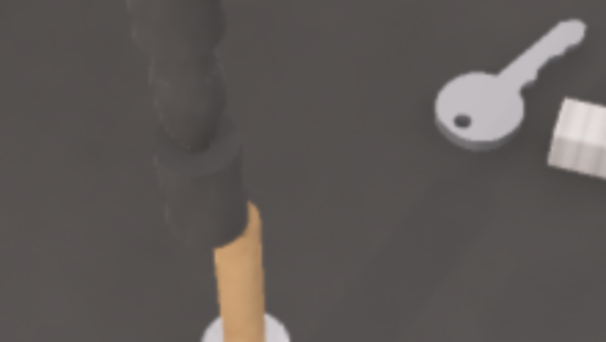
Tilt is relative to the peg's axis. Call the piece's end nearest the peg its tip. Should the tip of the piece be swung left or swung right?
It should be swung left.
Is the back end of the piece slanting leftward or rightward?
It slants leftward.
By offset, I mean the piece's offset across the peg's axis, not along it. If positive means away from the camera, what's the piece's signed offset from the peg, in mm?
-0.9 mm
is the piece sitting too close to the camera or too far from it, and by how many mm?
too close to the camera, 0.9 mm
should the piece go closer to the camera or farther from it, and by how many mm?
farther from the camera, 0.9 mm
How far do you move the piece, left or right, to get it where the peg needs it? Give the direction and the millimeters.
3.9 mm right
